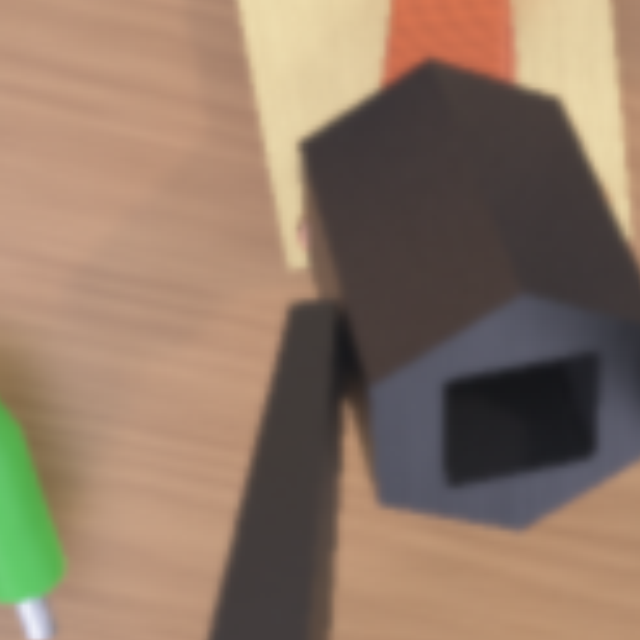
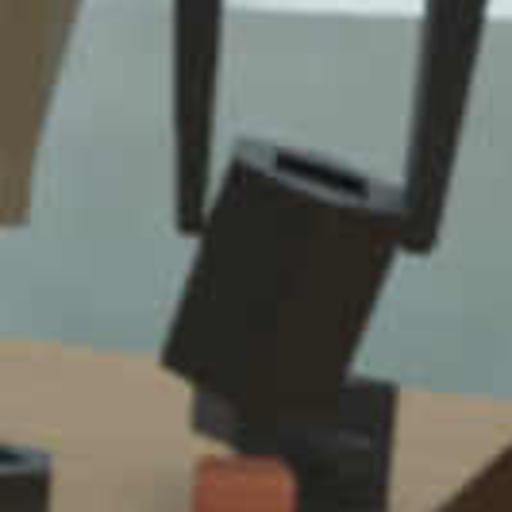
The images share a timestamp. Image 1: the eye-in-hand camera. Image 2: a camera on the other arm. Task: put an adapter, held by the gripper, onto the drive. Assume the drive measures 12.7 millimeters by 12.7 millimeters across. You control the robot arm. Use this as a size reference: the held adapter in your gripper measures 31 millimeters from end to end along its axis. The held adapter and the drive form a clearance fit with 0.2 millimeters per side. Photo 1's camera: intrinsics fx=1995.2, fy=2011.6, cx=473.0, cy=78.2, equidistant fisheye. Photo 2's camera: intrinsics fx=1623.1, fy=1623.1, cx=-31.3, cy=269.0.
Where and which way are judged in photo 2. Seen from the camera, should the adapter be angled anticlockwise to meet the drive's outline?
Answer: Yes

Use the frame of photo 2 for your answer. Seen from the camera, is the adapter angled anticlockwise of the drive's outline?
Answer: No

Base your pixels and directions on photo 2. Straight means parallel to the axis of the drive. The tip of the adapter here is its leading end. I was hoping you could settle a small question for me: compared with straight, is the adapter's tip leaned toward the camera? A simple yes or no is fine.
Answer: No

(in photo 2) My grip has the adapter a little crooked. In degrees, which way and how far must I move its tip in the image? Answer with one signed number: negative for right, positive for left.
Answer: -15°

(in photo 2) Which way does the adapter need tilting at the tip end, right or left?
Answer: Right

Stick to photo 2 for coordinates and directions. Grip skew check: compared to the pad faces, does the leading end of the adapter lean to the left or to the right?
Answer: Left

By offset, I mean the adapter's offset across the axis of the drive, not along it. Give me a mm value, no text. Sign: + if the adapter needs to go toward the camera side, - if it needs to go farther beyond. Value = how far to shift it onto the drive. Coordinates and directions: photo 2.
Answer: 5.3

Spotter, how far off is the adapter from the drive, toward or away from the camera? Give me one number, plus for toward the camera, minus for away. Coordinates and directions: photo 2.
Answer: -5.3 mm
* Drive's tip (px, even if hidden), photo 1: (447, 167)
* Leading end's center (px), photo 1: (431, 177)
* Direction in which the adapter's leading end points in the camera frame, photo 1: [-0.25, -0.59, 0.77]
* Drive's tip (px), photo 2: (244, 464)
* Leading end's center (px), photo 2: (243, 377)
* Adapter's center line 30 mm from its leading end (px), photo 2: (318, 181)
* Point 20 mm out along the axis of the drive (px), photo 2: (256, 321)
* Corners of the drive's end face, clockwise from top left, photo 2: (203, 453), (279, 459), (288, 476), (209, 470)
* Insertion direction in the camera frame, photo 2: [-0.06, 0.99, 0.11]
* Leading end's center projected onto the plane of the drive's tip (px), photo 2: (237, 455)
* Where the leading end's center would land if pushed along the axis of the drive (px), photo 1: (435, 118)

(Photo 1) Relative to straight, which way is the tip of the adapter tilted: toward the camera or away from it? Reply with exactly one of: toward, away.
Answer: toward
